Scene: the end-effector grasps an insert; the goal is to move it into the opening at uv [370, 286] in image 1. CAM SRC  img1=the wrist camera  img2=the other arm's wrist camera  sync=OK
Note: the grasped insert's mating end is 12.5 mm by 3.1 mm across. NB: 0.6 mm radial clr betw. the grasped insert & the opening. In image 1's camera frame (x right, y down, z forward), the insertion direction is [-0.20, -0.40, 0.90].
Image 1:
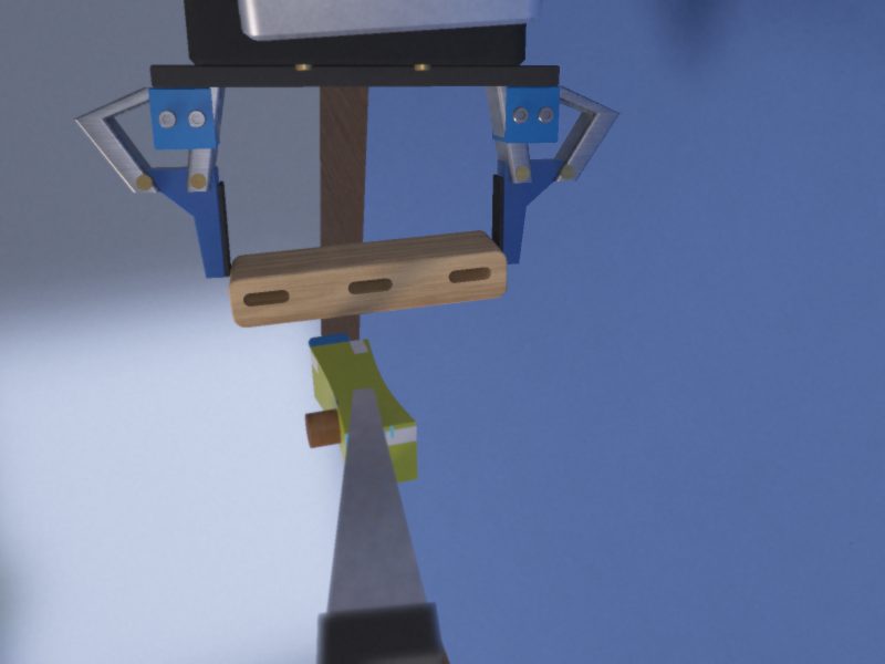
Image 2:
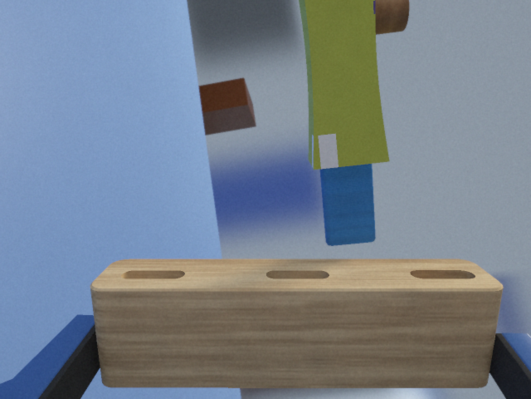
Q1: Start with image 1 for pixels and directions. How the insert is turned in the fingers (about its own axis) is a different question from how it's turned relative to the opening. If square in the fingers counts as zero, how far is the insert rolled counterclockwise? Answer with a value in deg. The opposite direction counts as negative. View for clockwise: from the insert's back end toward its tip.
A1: 0

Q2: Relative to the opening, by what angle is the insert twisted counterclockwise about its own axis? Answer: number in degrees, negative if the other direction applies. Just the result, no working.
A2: -2

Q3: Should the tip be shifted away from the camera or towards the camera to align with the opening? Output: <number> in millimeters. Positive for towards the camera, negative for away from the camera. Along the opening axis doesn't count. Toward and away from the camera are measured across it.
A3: 13.2

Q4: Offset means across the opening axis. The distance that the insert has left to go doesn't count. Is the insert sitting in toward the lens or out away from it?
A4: out

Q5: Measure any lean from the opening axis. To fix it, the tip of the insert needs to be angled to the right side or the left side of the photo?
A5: It needs to be angled to the right side.
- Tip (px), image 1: (328, 339)
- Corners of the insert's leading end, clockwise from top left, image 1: (308, 337), (346, 332), (347, 341), (309, 346)
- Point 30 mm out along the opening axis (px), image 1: (383, 324)
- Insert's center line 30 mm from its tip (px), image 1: (347, 381)
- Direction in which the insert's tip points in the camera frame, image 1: [-0.31, -0.38, 0.87]
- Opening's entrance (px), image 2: (297, 274)
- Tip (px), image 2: (350, 242)
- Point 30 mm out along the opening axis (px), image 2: (300, 134)
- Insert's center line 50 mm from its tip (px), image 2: (336, 31)
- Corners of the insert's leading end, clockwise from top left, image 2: (326, 242), (372, 237), (375, 241), (328, 246)
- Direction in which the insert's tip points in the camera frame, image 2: [0.11, 0.96, 0.24]
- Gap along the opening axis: 1.8 mm
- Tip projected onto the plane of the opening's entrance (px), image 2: (350, 248)
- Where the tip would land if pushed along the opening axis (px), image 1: (327, 337)

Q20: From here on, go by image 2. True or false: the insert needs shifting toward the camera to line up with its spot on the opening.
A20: True

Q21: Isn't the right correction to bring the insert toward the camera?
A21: Yes
